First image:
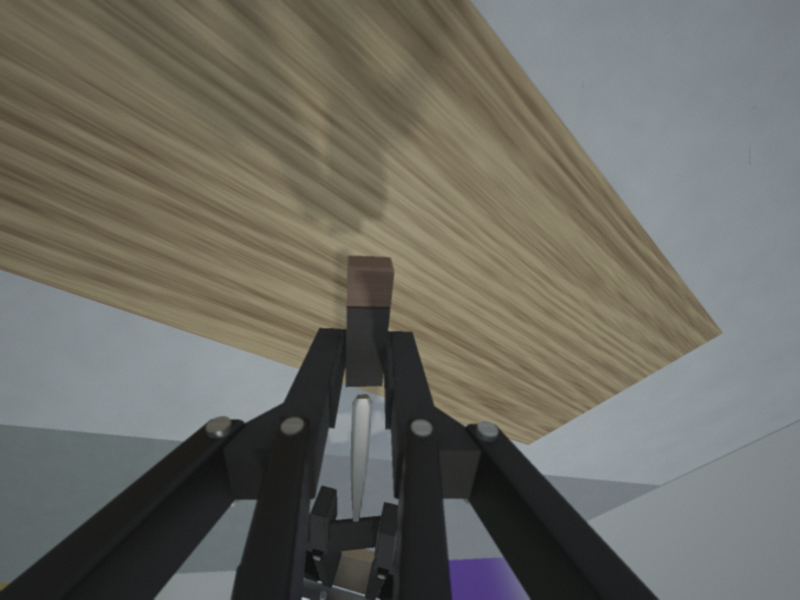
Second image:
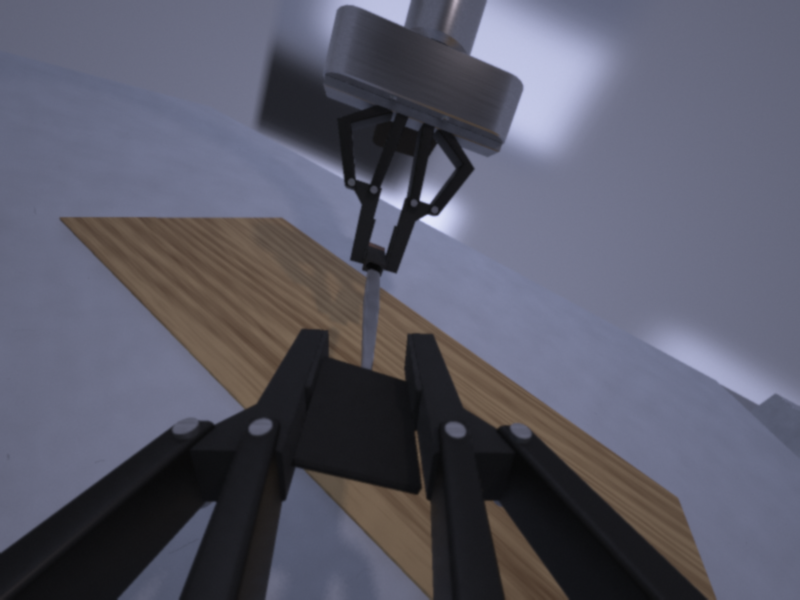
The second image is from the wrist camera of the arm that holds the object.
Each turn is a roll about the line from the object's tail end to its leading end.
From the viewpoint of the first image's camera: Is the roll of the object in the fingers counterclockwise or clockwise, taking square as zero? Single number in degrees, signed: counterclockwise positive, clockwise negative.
18

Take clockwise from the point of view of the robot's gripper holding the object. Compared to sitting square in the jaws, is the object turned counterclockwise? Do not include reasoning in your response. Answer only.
no

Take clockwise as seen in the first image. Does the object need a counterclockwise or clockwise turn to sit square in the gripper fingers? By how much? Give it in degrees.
clockwise, 18°
